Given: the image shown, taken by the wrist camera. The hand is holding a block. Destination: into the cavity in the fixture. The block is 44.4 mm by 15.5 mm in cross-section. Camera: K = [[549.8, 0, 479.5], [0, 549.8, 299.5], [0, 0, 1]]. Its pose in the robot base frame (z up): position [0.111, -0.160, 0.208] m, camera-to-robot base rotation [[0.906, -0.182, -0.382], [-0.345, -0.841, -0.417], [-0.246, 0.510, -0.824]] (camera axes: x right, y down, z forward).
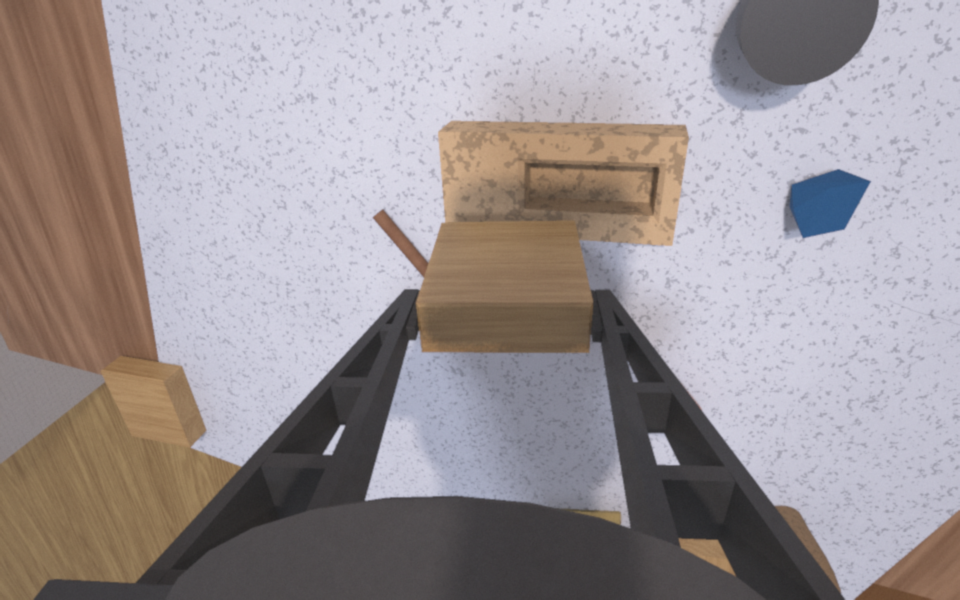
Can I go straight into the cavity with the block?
No. Tilt the block's back end 10.0° left and 3.9° away from the camera, pivoting on its leading end. Shift the block 20.1 mm right and 17.6 mm towards the camera. Then push it straight in.
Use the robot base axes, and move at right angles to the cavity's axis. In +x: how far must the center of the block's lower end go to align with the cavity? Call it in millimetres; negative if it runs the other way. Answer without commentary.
26.6
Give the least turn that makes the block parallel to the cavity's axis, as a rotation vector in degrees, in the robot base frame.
[-3, -10, 0]
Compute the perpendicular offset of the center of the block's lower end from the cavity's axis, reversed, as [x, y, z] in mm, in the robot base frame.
[26.6, 2.5, 0.0]
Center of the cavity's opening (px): [588, 191]
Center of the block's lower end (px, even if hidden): [507, 241]
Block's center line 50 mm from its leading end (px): [504, 320]
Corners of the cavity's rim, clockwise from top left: [523, 164], [659, 169], [653, 218], [523, 211]
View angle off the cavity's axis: 20.3°
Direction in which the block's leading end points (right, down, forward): [0.06, -0.51, 0.86]
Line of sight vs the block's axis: 24.5°
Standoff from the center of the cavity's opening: 23.5 mm
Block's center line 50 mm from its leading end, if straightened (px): [469, 321]
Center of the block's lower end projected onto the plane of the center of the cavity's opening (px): [520, 215]
